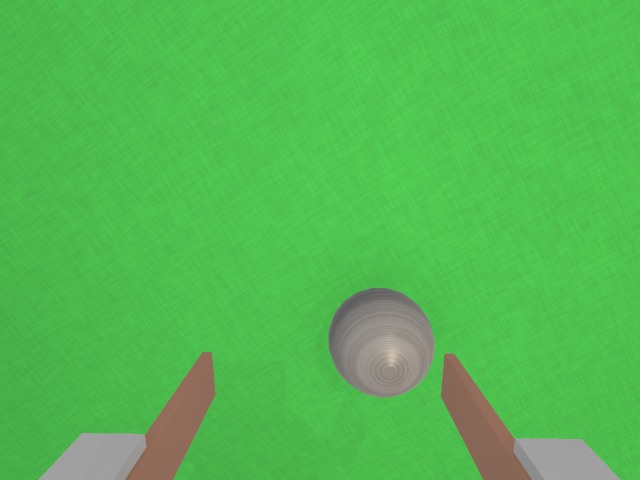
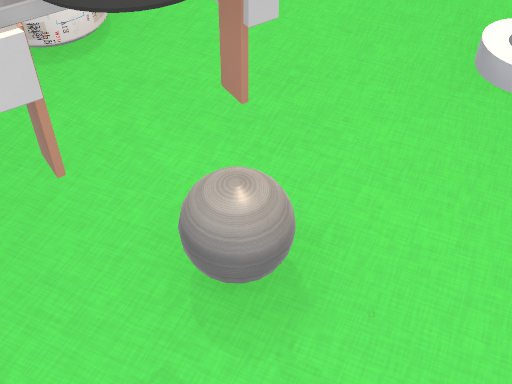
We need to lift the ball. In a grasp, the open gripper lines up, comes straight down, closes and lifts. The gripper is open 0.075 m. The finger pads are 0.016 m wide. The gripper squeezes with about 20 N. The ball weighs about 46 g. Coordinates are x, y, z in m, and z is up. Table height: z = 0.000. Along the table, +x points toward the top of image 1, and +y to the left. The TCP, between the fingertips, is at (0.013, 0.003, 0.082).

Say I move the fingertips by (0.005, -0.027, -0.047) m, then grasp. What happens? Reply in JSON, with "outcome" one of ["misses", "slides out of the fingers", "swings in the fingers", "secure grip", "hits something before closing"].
{"outcome": "slides out of the fingers"}
